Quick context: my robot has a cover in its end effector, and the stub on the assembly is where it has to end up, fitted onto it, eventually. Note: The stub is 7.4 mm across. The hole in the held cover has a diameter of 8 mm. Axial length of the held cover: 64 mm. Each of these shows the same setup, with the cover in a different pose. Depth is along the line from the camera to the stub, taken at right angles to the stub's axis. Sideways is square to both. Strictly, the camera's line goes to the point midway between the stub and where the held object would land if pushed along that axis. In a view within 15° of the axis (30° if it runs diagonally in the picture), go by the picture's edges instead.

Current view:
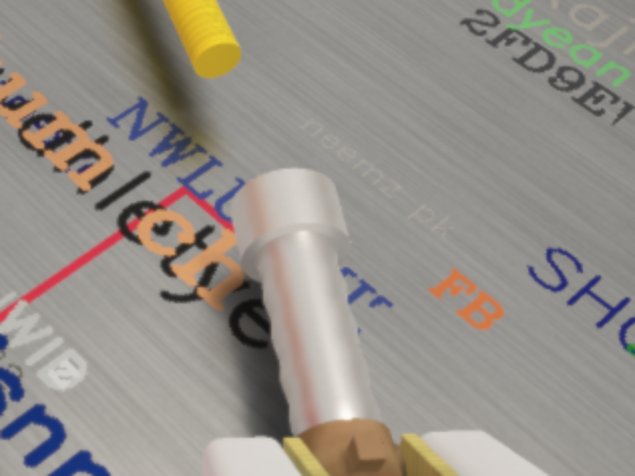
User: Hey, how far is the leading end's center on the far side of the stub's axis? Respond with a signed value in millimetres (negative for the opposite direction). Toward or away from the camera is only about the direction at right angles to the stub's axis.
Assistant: -1.5
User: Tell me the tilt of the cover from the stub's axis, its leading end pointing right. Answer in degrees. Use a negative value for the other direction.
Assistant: 9
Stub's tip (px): (217, 60)

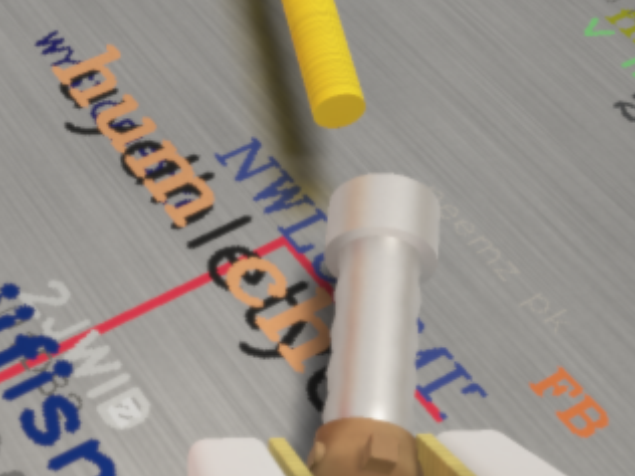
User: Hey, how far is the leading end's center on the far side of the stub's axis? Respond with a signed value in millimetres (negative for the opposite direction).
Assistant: 1.6
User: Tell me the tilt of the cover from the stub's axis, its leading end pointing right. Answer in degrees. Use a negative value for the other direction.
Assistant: 15
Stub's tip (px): (339, 111)

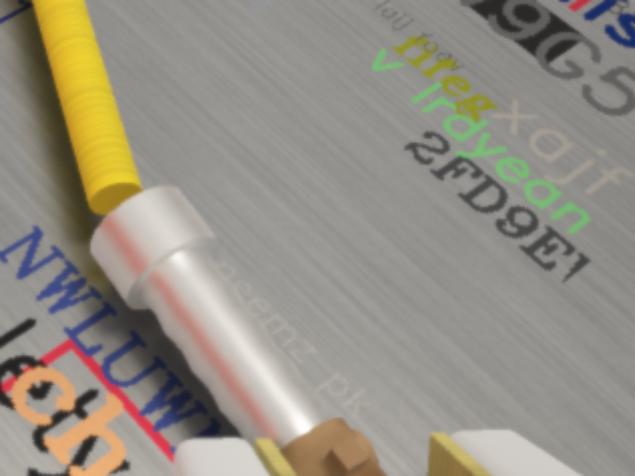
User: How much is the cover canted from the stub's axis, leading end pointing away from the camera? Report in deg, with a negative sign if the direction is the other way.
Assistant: -6
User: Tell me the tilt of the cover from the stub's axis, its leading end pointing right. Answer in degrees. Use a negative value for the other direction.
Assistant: -18
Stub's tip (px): (116, 198)

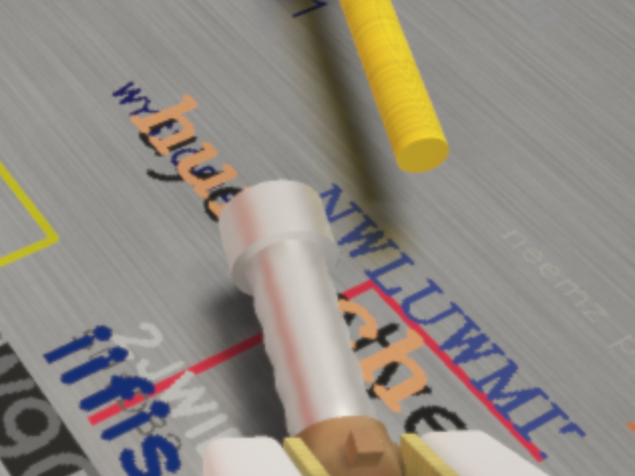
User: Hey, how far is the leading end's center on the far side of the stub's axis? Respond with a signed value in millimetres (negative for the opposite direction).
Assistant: -10.8
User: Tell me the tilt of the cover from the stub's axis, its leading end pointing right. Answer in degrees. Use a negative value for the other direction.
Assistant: -2
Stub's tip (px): (423, 155)

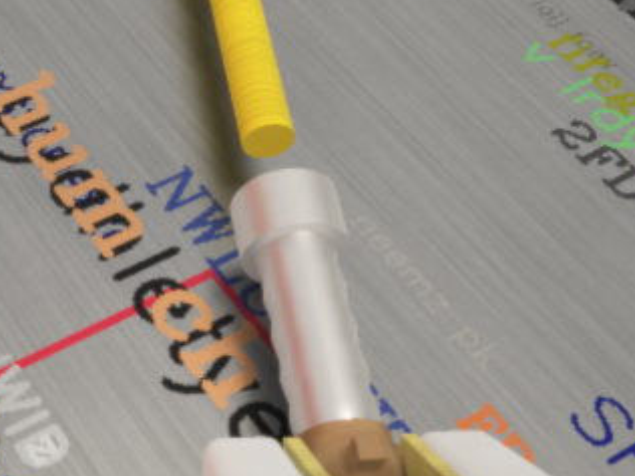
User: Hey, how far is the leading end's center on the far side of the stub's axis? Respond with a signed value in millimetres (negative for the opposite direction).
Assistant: 0.0
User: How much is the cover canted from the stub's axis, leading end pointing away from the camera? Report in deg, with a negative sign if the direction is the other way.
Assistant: 0
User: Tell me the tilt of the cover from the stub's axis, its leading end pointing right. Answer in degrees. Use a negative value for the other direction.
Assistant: 0
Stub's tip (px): (268, 141)

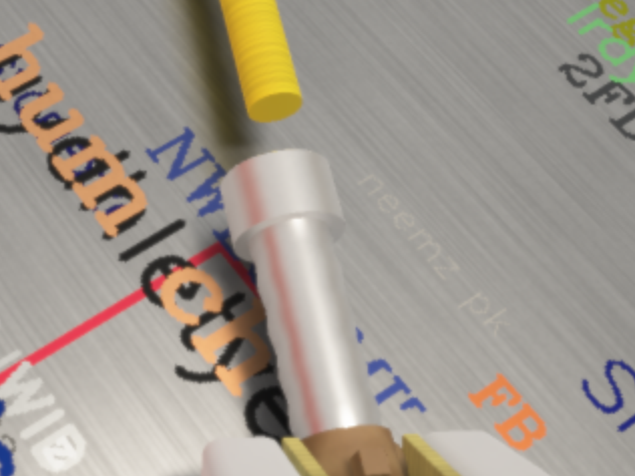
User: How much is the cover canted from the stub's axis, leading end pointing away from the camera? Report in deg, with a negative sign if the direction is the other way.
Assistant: 1
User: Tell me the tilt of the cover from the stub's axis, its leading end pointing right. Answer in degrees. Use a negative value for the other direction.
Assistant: 0
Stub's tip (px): (275, 107)

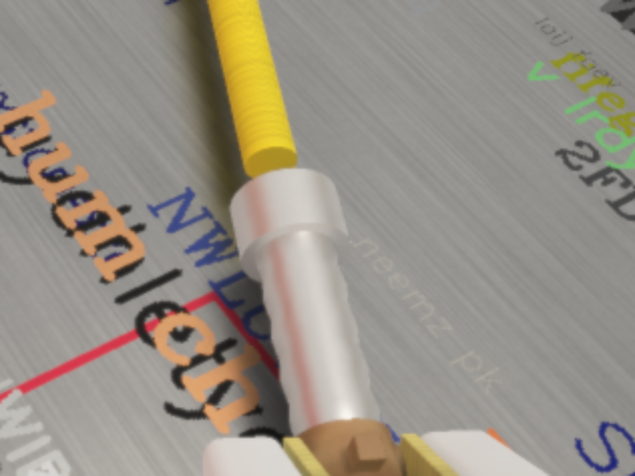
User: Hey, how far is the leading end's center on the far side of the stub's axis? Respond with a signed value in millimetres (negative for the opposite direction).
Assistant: -1.2
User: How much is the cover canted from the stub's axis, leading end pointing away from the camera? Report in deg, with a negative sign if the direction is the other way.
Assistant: 0
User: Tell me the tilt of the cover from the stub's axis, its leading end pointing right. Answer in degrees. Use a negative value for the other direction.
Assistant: 0
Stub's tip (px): (271, 163)

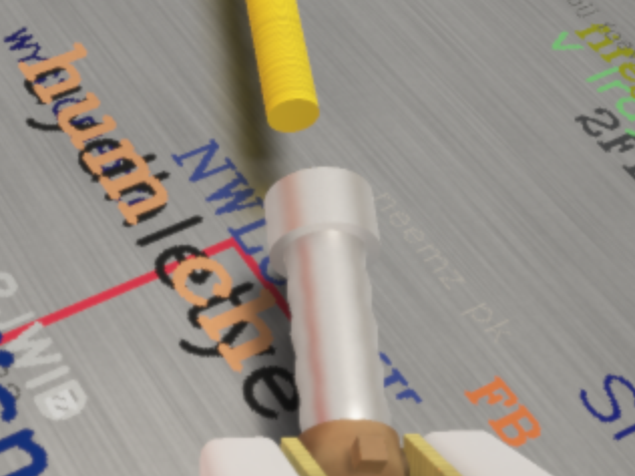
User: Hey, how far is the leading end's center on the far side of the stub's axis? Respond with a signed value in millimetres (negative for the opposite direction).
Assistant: -1.4
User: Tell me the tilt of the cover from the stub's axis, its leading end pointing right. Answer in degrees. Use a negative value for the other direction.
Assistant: 3
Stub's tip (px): (293, 115)
